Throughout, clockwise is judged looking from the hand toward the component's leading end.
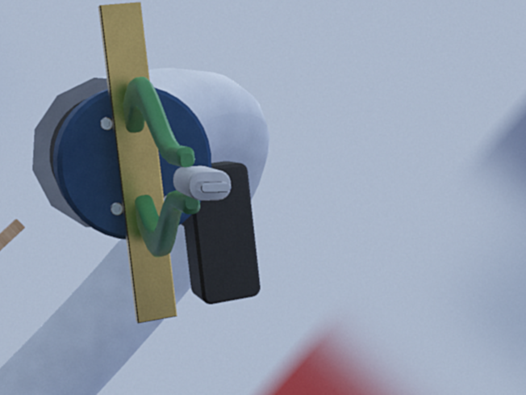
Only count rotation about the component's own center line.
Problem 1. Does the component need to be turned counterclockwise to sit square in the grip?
No

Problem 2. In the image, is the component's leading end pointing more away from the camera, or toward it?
Toward

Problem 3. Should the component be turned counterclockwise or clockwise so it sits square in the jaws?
Clockwise
